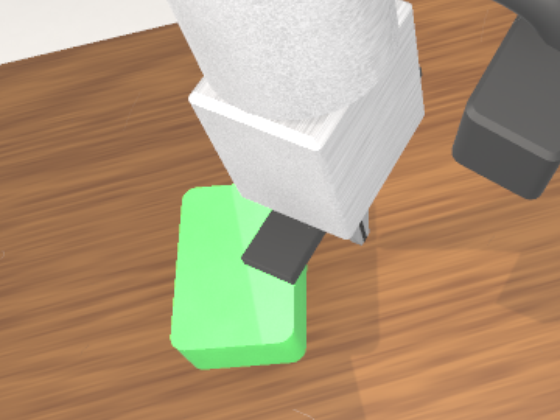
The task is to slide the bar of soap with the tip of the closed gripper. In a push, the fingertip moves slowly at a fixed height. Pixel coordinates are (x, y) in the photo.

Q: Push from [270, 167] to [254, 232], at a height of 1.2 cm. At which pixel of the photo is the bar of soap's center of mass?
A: [243, 273]

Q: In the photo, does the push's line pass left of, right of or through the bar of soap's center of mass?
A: Through it

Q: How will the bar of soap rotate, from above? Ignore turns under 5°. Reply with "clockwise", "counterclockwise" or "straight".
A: straight
